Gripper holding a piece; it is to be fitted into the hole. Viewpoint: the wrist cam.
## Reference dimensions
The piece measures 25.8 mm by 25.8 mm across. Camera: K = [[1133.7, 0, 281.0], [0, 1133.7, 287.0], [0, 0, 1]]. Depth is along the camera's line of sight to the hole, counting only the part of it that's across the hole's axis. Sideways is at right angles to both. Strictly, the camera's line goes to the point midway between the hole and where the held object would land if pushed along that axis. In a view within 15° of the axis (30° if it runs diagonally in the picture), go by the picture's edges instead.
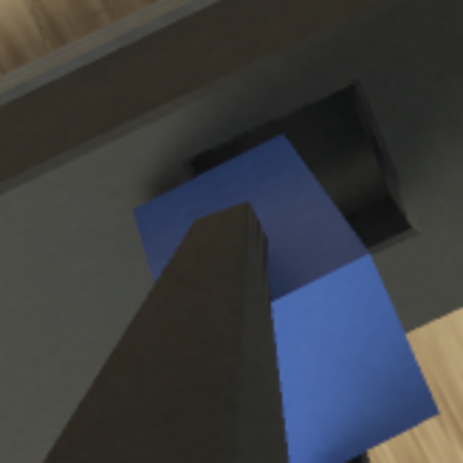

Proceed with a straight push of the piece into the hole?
Not yet. Tilt the piece's back end 3 degrees left and 3 degrees away from the camera, pivoting on its tip. Shift the piece 11.9 mm right and 0.8 mm toward the camera. Then push it straight in.
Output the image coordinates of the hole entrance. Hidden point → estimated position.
x=306, y=198
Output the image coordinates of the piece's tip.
x=242, y=239
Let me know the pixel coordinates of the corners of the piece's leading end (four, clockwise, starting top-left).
x=132, y=209, x=283, y=133, x=344, y=267, x=204, y=338
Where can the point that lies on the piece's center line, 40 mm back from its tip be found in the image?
x=301, y=361
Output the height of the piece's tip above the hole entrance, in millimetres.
2.9 mm
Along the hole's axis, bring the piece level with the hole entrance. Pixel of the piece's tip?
x=239, y=231
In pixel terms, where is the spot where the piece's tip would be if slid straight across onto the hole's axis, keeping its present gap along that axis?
x=310, y=206
